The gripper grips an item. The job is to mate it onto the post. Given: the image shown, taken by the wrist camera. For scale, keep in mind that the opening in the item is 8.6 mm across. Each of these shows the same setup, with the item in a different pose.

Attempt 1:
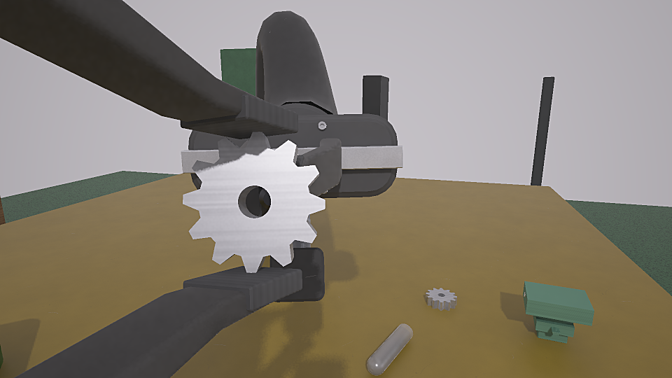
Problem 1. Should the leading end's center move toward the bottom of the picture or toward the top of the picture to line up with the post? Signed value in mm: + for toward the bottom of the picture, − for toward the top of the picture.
0.0
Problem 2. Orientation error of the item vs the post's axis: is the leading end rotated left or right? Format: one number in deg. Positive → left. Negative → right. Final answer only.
0
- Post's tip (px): (270,198)
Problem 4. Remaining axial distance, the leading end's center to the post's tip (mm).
Hard to tell from nearly end-on: about 0 to 11 mm. A look from the side would help.

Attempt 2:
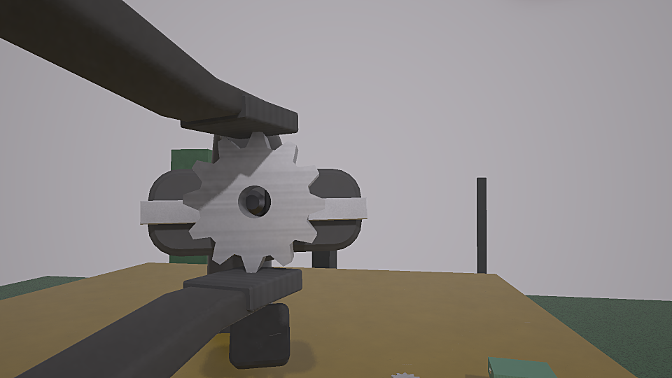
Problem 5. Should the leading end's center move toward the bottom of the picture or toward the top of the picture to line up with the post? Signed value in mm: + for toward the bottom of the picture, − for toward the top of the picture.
0.1
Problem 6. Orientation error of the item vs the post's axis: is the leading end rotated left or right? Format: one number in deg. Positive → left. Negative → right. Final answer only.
-7
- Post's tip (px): (251,202)
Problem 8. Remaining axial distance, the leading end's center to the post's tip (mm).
Hard to tell from nearly end-on: about 0 to 10 mm. A look from the side would help.

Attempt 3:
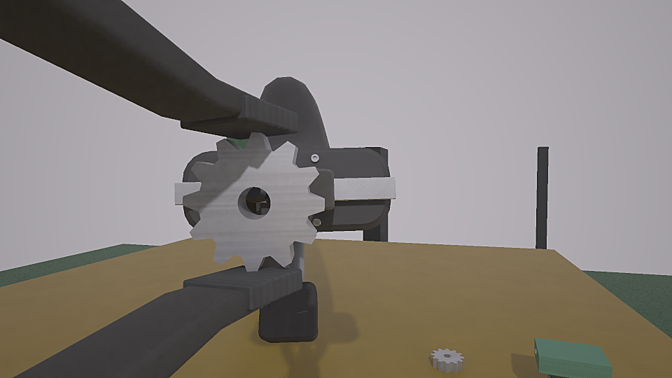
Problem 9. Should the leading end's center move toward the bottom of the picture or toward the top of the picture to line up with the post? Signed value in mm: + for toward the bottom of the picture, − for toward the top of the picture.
-2.8
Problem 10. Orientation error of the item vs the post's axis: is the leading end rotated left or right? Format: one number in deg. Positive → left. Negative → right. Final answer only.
-1
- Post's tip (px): (253,190)
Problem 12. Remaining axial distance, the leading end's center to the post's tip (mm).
Hard to tell from nearly end-on: about 0 to 10 mm. A look from the side would help.

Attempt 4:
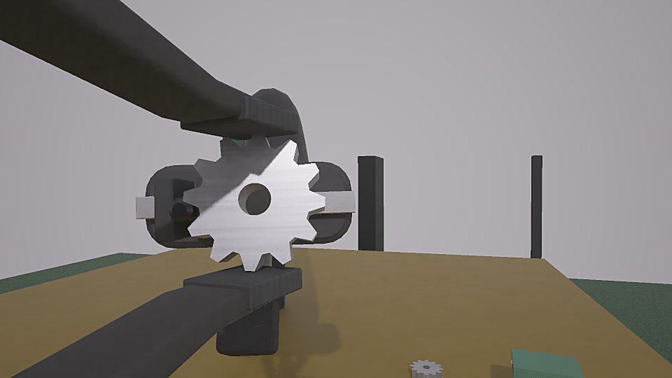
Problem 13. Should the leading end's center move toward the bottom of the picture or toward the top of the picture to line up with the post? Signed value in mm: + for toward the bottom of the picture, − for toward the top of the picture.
1.7
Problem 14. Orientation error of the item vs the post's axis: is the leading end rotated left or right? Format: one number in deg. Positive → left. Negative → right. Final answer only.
0
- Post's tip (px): (179,209)
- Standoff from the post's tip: 6.6 mm

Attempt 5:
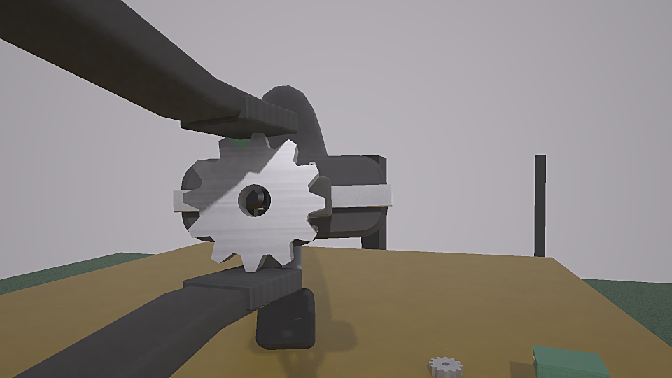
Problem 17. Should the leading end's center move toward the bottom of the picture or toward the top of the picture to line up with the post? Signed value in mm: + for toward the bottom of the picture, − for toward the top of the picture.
-1.8
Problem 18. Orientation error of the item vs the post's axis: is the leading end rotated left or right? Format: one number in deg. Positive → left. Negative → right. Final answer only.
0
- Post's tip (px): (251,196)
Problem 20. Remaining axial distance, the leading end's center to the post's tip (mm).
Hard to tell from nearly end-on: about 0 to 13 mm. A look from the side would help.

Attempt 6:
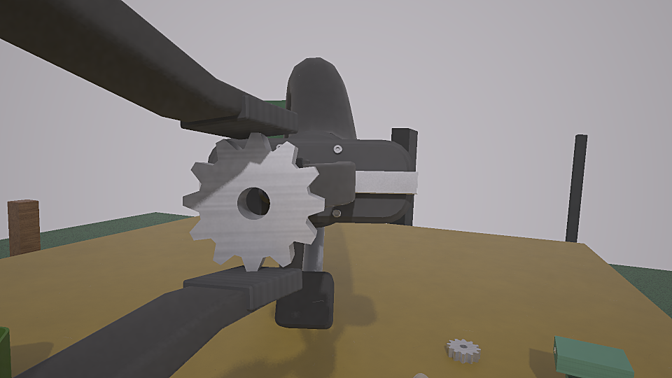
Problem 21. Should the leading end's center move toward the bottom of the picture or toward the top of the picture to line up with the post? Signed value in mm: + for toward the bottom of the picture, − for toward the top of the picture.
-2.2
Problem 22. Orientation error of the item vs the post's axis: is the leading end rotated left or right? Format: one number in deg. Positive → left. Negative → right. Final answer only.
2
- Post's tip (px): (269,192)
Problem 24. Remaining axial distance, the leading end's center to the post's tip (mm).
Hard to tell from nearly end-on: about 0 to 11 mm. A look from the side would help.
